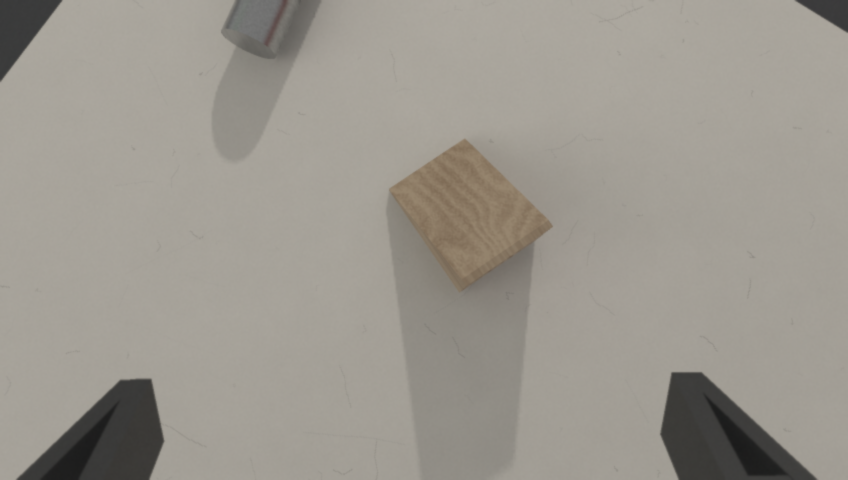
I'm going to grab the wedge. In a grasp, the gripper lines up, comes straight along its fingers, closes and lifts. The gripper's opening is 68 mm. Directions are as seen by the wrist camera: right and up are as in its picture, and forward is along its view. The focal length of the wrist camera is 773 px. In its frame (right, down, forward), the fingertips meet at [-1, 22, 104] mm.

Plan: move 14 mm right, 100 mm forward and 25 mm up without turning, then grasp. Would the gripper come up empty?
No.
